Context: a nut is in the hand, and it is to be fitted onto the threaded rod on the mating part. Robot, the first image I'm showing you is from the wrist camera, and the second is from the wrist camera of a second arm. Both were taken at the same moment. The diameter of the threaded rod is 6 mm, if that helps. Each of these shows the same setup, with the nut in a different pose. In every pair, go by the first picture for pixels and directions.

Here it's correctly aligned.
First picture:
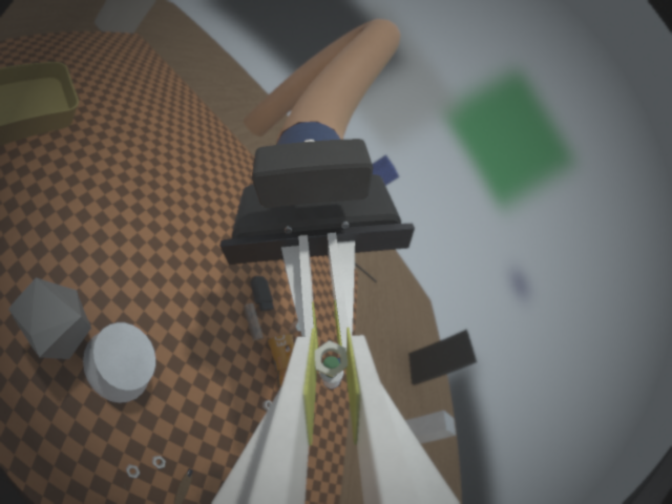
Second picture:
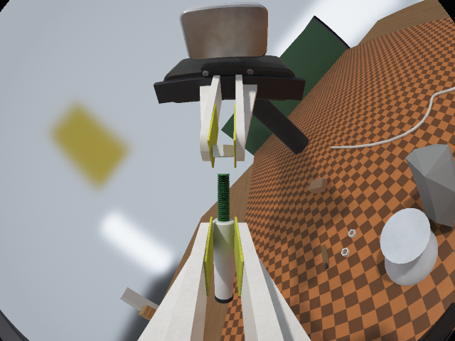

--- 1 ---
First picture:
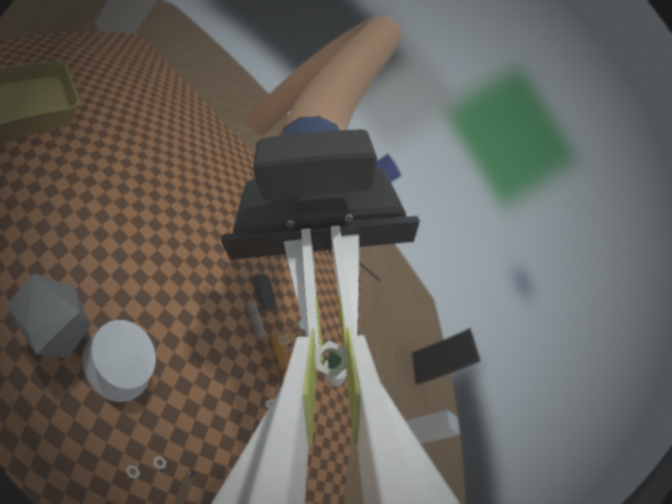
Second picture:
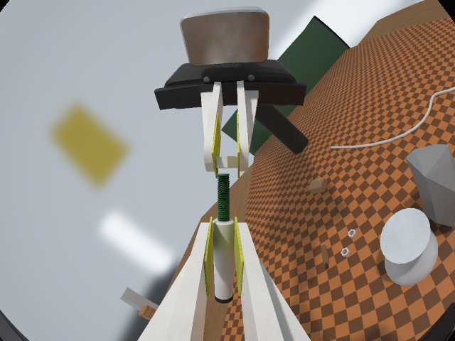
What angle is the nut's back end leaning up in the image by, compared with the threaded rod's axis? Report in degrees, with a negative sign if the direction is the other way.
0.0
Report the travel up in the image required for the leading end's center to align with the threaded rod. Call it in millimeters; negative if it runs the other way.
1
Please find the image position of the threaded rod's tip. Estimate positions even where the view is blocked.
(336,359)
